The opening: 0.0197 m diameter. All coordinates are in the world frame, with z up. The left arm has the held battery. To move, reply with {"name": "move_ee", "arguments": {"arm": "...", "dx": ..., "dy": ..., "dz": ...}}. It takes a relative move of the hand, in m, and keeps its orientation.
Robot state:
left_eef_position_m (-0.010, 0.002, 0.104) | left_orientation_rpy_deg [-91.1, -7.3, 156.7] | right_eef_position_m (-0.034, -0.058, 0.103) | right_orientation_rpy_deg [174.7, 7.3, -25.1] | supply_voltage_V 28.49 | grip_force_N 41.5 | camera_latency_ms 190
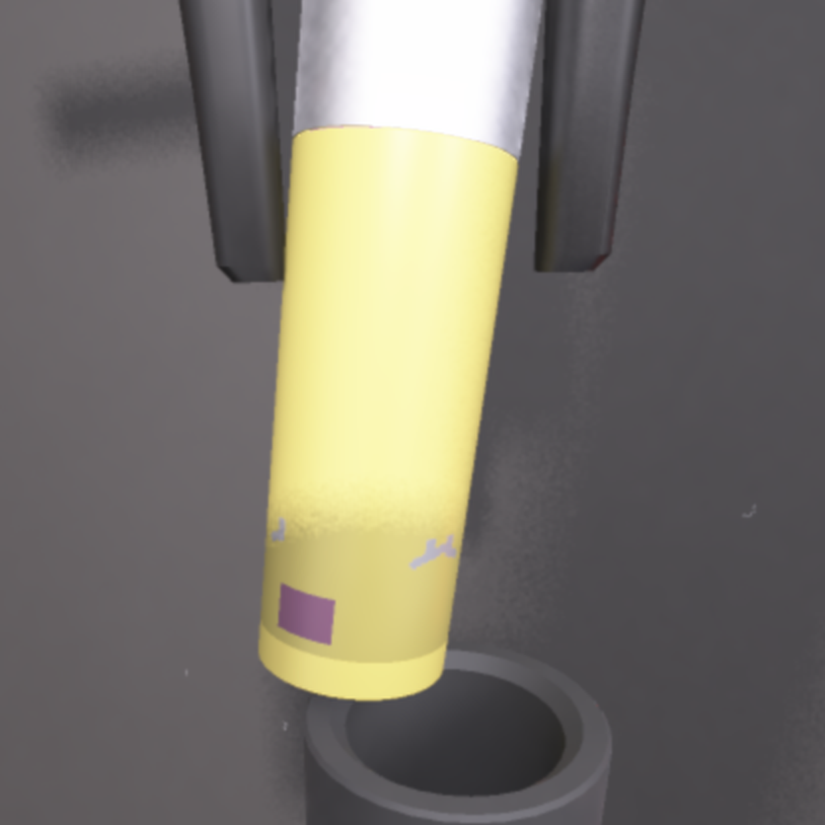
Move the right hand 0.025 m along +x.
{"name": "move_ee", "arguments": {"arm": "right", "dx": 0.025, "dy": 0.000, "dz": 0.000}}
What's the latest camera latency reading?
190 ms
